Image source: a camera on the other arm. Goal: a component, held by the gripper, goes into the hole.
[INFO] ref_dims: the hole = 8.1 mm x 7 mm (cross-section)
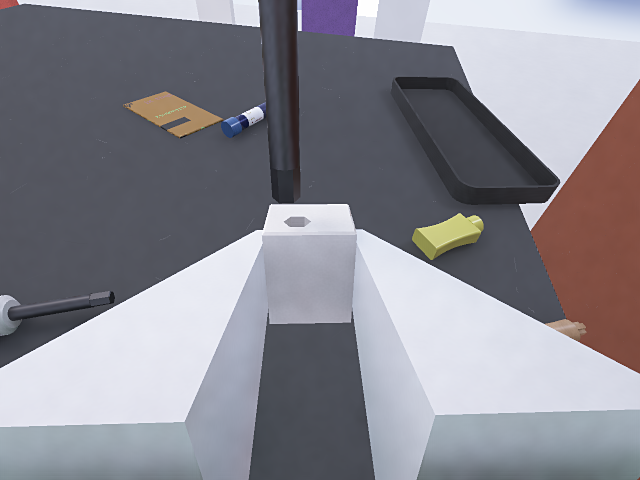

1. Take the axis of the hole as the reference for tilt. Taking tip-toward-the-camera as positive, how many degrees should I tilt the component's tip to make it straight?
6 degrees
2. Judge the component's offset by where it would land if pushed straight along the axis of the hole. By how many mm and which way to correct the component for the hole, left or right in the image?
3 mm right
